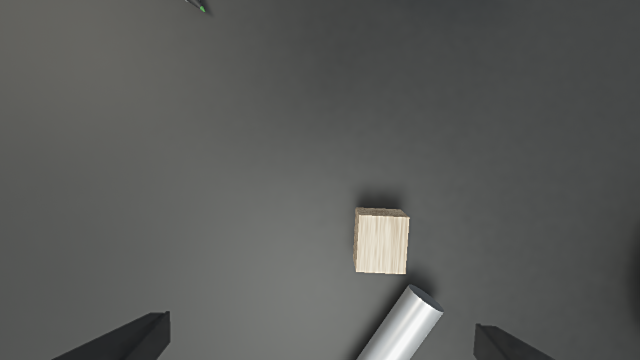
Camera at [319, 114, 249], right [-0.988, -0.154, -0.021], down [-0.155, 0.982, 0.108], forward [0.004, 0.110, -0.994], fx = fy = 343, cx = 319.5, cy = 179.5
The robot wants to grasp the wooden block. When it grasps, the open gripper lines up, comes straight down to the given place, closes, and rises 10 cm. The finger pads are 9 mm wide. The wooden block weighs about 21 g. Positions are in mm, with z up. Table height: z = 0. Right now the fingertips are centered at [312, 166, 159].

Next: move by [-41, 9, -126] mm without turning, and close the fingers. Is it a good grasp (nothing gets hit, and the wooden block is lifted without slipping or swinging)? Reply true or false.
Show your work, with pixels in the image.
Open fingertips: [318, 245] and [450, 250]
Their height above the table: 32 mm
Way in: clear.
Between the pads: nothing. They close 5 mm short of it.
Answer: false

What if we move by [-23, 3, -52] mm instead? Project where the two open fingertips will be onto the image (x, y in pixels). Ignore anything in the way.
[276, 277] and [474, 284]
